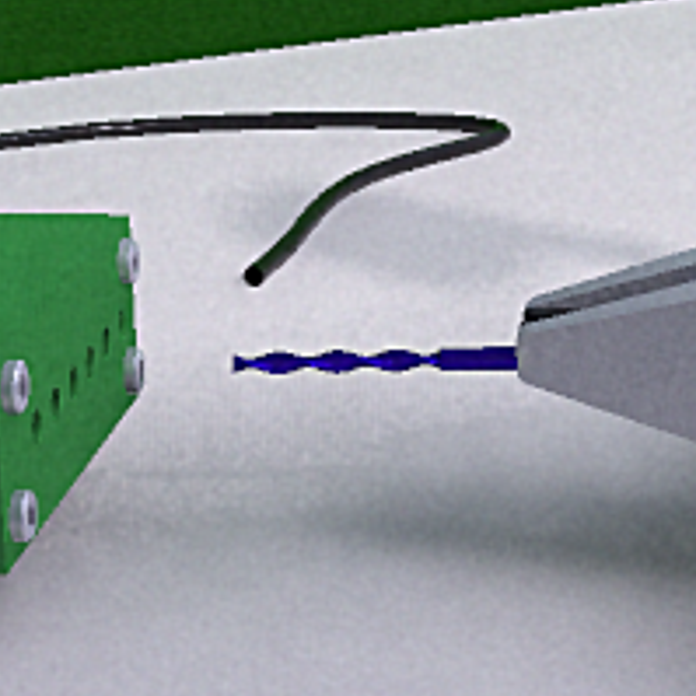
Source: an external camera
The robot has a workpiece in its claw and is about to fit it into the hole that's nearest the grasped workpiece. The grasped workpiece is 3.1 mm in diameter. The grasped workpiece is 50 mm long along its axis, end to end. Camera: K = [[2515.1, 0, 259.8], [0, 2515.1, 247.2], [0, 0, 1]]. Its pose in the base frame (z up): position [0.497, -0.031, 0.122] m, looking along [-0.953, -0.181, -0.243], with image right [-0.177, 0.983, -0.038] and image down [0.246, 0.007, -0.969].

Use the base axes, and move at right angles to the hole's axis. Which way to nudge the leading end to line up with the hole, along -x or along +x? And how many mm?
0 mm
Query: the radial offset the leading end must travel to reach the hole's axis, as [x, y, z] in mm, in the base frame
[-0.3, 0.0, -0.2]
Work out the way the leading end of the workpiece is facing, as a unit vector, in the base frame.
[0.11, -0.99, 0.00]
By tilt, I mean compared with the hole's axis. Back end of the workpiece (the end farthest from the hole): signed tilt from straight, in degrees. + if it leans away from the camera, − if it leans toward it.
6°
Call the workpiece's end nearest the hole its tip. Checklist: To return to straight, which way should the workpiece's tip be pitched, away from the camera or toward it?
The tip should be pitched 6° away from the camera.
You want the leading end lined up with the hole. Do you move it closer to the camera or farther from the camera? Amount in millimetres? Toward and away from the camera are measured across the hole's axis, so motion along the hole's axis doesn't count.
0 mm
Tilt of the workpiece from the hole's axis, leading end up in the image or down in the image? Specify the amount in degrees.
Down, 2°
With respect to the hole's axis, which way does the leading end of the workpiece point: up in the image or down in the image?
Down
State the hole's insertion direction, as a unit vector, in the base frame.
[0.00, -1.00, 0.00]
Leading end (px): [232, 363]
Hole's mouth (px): [90, 362]
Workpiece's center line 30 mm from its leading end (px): [458, 359]
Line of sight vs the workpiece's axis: 85°
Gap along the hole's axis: 20 mm
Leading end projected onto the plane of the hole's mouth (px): [89, 361]
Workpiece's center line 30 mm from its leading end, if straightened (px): [456, 367]
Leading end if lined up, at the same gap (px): [233, 364]
